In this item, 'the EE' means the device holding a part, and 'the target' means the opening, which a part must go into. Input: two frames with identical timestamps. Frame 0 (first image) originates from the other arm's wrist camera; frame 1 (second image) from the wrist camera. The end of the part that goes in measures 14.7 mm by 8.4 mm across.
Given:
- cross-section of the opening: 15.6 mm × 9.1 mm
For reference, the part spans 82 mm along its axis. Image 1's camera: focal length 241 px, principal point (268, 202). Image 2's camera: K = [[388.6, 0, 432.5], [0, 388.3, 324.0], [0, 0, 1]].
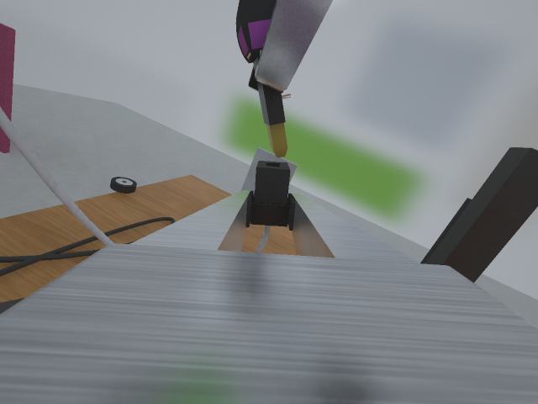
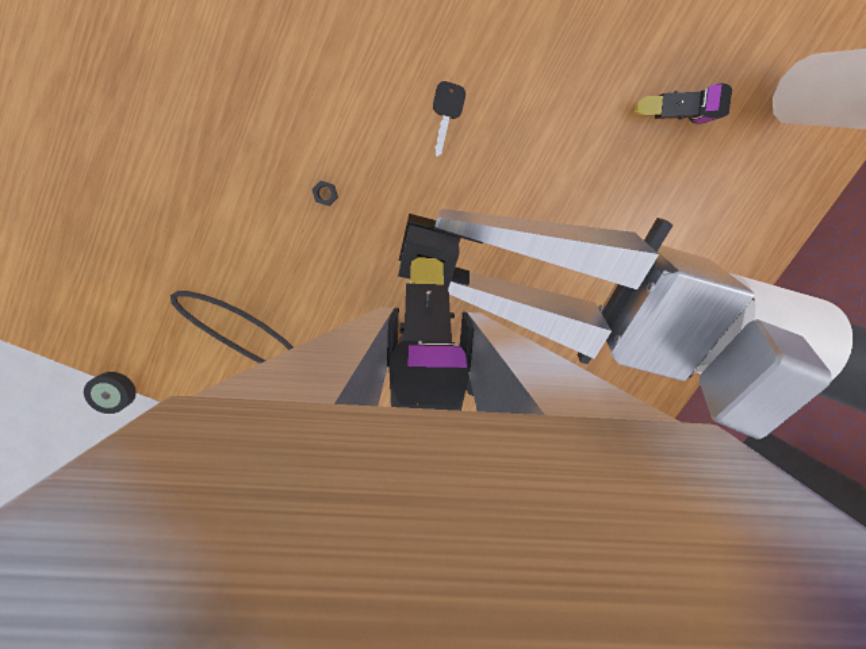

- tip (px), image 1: (279, 156)
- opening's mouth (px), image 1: (273, 164)
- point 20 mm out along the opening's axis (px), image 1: (275, 132)
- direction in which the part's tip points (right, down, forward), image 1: [0.18, 0.90, 0.40]
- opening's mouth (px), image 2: (428, 265)
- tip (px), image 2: (426, 261)
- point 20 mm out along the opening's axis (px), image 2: (426, 283)
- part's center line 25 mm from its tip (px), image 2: (426, 298)
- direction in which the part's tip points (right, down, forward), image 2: [-0.02, -0.75, 0.66]
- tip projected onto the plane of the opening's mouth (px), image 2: (426, 257)
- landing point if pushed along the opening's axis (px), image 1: (279, 164)
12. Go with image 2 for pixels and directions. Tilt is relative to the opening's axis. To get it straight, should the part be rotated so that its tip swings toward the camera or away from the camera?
Away from the camera
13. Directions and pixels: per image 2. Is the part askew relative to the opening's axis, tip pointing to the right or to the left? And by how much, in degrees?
3° left
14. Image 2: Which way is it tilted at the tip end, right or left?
left
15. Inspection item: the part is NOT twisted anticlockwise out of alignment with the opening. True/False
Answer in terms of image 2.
False
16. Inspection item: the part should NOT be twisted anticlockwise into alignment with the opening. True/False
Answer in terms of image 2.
True
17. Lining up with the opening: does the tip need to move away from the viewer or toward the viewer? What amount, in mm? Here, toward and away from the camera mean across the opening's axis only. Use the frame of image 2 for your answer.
4.2 mm away
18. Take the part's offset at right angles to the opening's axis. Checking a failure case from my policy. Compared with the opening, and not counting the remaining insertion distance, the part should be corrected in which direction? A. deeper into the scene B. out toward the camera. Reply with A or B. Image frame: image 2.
A
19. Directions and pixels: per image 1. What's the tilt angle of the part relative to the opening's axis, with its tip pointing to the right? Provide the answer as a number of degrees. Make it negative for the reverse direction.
+14
